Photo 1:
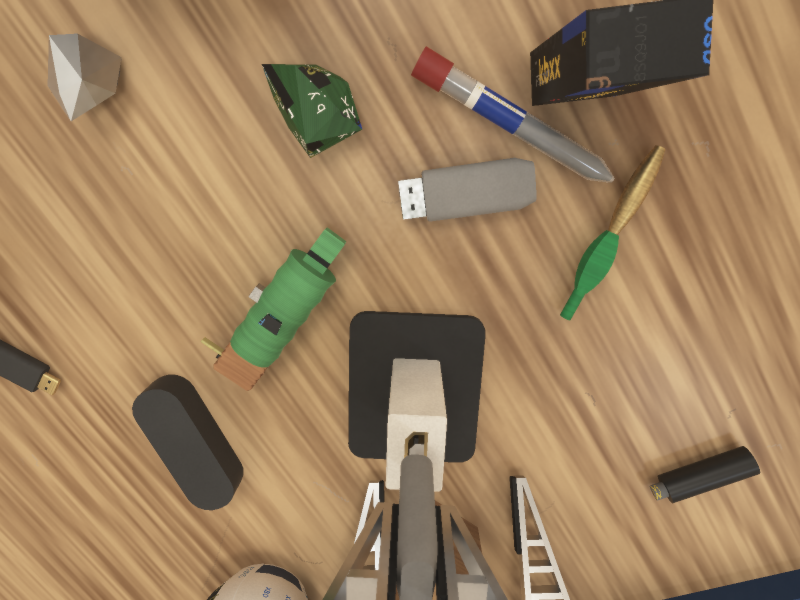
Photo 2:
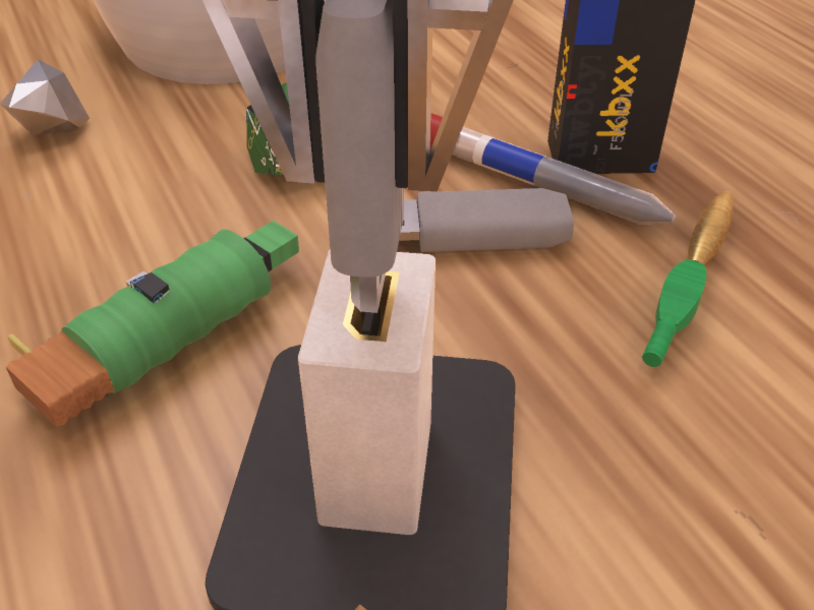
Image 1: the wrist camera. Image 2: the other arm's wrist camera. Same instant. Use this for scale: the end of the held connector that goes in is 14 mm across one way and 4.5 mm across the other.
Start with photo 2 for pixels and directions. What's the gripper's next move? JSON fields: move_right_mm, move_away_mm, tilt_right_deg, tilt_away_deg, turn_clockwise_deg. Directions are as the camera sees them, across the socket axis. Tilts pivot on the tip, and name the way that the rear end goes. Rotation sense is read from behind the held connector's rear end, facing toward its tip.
{"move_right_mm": 0.0, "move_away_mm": 0.0, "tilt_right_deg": 0, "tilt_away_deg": 0, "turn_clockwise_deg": 0}
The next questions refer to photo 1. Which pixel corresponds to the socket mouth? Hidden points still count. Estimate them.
[415, 454]
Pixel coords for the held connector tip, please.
[415, 462]
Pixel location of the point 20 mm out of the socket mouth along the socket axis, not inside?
[415, 493]
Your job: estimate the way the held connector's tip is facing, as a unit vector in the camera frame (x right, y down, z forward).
[0.03, -0.29, 0.96]
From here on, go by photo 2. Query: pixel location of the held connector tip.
[369, 283]
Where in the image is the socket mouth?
[370, 303]
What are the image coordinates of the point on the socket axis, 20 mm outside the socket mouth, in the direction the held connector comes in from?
[367, 207]
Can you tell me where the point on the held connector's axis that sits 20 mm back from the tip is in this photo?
[366, 182]
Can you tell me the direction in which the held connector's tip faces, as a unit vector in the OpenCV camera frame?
[0.00, 0.73, 0.68]
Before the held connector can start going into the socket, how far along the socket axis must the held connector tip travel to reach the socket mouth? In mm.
4.6 mm
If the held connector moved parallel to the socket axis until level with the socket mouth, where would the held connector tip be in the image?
[370, 303]
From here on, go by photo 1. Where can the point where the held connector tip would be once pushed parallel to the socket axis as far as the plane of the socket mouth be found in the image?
[415, 454]
